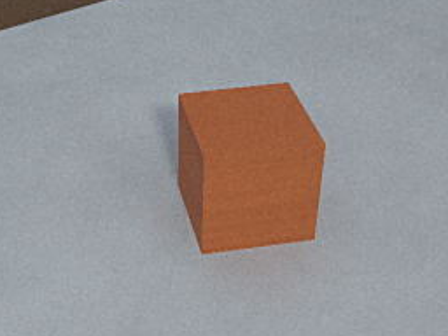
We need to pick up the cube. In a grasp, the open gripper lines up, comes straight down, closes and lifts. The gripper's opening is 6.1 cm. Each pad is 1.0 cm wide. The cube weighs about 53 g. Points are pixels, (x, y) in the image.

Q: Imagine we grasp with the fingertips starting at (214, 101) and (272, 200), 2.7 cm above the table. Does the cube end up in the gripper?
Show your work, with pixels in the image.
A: Way in: clear.
The fingers overlap it by 1.2 cm from their tips.
Width at the pads: 3.9 cm
Once gripped, the pads press on it head-on.
Weight: about 53 g
Center of mass: (246, 166), 0.2 cm horizontally from the middle of where it's gripped
The pads can hold that.
Answer: Yes
